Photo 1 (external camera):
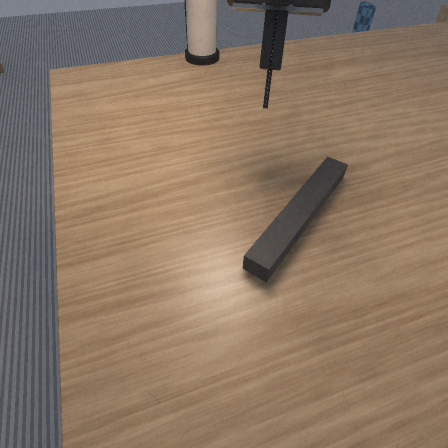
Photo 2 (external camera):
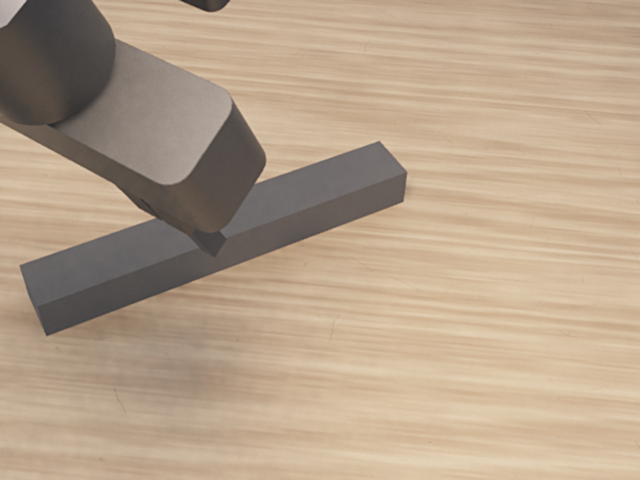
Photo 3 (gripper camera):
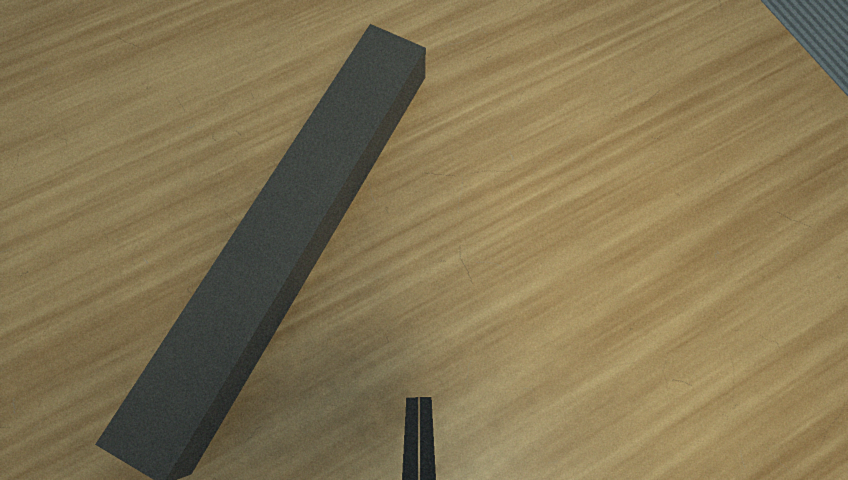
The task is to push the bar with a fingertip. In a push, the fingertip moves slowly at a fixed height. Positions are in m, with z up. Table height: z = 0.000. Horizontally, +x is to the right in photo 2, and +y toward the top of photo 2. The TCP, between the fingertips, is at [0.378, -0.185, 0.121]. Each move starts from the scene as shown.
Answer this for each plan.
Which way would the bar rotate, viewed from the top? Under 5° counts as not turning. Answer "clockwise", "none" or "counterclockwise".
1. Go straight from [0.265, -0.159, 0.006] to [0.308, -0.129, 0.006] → none
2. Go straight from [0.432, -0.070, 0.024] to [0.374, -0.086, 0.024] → none
